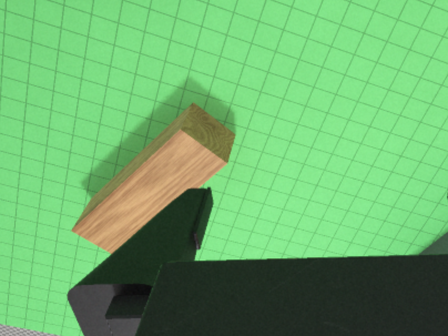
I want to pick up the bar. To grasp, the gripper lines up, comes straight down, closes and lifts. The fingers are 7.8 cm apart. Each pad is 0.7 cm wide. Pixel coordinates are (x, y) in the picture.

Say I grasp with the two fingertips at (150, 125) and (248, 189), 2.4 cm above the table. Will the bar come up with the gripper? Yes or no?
Yes
